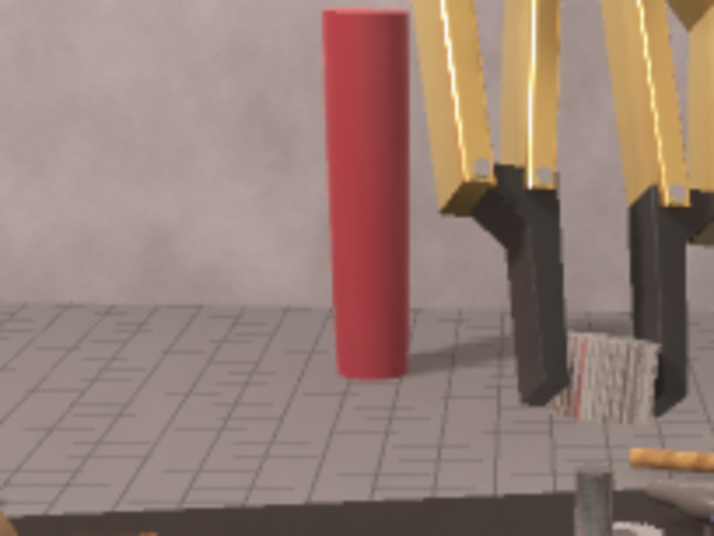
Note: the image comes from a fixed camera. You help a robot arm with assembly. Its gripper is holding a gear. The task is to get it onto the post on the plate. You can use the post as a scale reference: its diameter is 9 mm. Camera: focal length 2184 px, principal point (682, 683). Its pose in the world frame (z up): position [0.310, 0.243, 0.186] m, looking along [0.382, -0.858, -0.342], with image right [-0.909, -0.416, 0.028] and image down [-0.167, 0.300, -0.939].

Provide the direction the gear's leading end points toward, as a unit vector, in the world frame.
[0.02, 0.17, -0.99]
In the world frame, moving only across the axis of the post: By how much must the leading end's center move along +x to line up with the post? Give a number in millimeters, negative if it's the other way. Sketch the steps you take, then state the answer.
Move right ≈ -1.1 mm, along [-0.90, -0.45, 0.00]
Move to the far side ≈ 2.3 mm, along [0.45, -0.90, 0.00]
x: -1.1 × -0.9 + 2.3 × 0.45 = 2.0 mm
So: 2.0
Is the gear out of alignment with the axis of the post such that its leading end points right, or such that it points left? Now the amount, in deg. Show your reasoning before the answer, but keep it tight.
Leading end at (599, 417)
10 mm back along its center line: (604, 375)
If it were straight, that would be at (600, 375)
The difference has a component of 4.1 px right
At about 4.28 px/mm, that's 4.1 / 4.28 = 1.0 mm
Its top leans asin(1.0 / 10) = 6° that way, so its leading end points left
So: Left, 6°
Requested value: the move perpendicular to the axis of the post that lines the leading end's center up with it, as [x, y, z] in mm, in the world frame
[2.0, -1.5, 0.0]
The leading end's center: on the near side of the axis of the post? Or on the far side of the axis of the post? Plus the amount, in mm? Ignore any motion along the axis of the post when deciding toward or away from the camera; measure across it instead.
Hard to tell from this view: probably between 13.0 mm to the near side and 1.0 mm to the far side. I'd look again from closer, or from another side.
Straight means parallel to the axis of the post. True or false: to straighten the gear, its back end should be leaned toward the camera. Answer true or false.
true
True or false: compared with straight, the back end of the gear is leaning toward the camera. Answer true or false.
false
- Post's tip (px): (594, 469)
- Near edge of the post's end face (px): (594, 474)
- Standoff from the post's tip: 13.0 mm
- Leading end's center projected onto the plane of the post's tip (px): (599, 471)
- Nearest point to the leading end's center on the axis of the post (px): (595, 415)
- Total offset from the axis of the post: 2.5 mm
